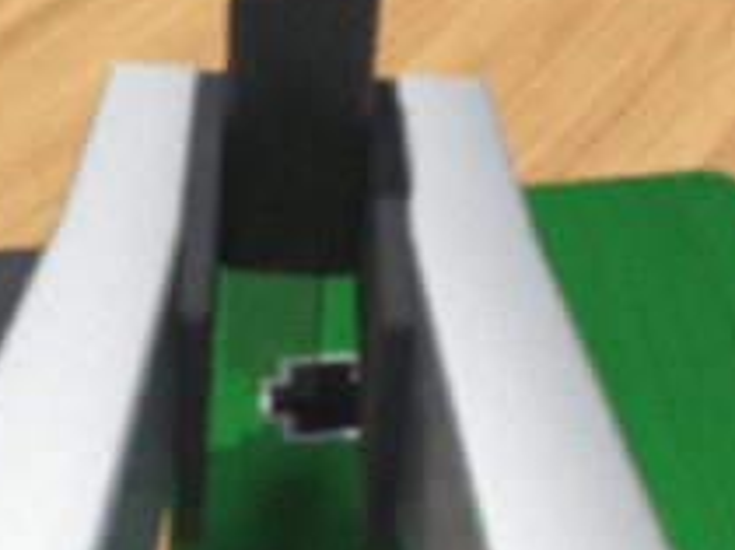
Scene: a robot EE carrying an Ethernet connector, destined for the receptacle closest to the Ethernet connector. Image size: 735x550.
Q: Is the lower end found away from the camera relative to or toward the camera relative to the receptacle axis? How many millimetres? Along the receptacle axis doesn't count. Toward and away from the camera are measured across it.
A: Toward, 4 mm
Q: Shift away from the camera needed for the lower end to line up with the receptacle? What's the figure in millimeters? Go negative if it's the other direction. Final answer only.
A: 4
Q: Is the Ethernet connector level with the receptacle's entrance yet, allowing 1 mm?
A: No
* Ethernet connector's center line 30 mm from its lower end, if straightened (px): (253, 90)
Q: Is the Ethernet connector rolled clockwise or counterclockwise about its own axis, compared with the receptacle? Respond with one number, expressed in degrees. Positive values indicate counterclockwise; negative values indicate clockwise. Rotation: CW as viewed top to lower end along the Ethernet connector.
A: -2
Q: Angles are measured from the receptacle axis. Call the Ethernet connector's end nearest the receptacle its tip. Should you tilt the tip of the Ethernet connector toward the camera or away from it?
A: toward
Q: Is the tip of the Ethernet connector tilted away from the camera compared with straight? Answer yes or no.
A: yes
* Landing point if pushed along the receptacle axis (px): (289, 425)
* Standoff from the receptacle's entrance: 8 mm
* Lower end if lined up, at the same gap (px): (317, 330)
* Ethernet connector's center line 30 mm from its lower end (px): (297, 98)
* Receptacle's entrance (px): (324, 396)
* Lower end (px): (282, 359)
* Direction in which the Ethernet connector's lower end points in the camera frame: [-0.03, 0.86, 0.50]
